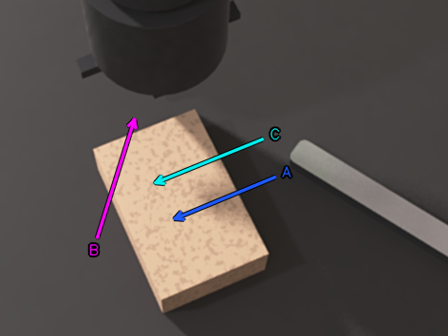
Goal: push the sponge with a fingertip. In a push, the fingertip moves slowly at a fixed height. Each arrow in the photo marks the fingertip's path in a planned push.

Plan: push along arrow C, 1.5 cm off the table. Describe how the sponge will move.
It slides, and turns counterclockwise by about 35° (seen from above).
